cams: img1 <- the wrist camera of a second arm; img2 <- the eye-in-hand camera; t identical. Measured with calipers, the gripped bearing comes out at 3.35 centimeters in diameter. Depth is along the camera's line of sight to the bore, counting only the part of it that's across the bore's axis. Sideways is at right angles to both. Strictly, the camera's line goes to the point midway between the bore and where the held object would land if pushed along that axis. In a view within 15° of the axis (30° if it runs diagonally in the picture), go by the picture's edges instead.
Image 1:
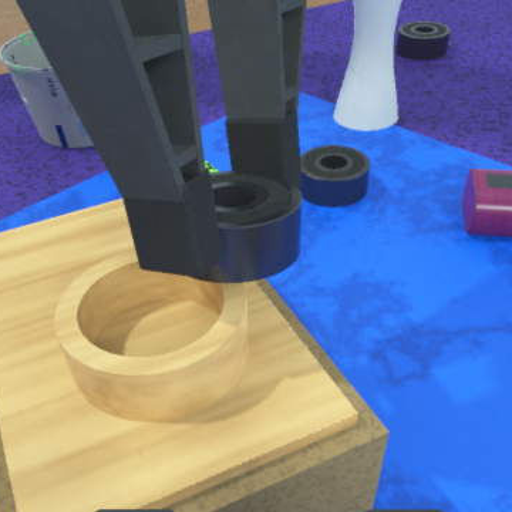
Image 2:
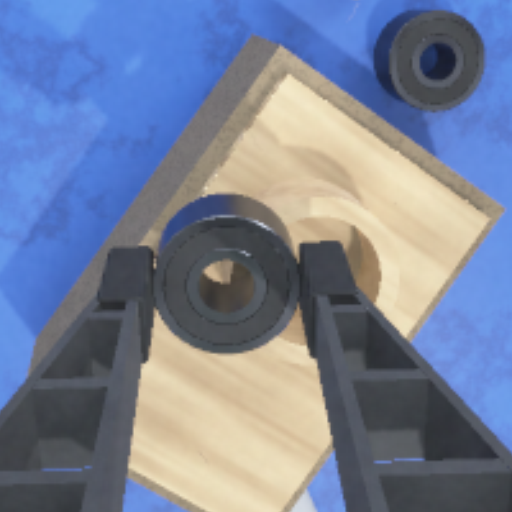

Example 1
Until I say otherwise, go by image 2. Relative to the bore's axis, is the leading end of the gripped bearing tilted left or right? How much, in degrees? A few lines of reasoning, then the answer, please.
Leading end at [225, 258]
10 mm back along its center line: [226, 278]
If it were straight, that would be at [232, 276]
The difference has a component of 6.5 px left
At about 4.4 px/mm, that's 6.5 / 4.4 = 1.5 mm
Its tail end leans asin(1.5 / 10) = 9° that way, so its leading end points right
So: Right, 9 degrees
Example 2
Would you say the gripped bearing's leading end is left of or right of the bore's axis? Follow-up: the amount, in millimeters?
Left, 17.3 mm
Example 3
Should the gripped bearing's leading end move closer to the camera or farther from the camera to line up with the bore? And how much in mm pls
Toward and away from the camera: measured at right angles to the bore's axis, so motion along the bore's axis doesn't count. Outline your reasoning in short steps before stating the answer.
Image 2: leading end at [225, 258], bore at [316, 281]
Image 1: leading end at [232, 248], bore at [150, 303]
Let g be the gap along the axis, d the offset away from image 2's camera, and s the offset to the right in image 2
s ≈ -17.3 mm
In image 2 it looks -16.0 mm out along the axis: 0.5 g + 0.86 d + 0.08 s = -16.0
In image 1 it looks 9.3 mm out along the axis: 0.76 g + 0.19 d - 0.62 s = 9.3
Solving: g = 2.8 mm, d = -18.6 mm
So: Farther, 18.6 mm
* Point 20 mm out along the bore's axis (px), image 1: [135, 231]
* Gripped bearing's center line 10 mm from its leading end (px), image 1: [231, 210]
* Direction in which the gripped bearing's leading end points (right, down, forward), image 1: [0.03, 0.80, 0.60]
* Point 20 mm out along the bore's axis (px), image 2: [342, 321]
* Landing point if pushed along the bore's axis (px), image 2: [224, 254]
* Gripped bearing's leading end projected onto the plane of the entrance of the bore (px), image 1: [233, 256]
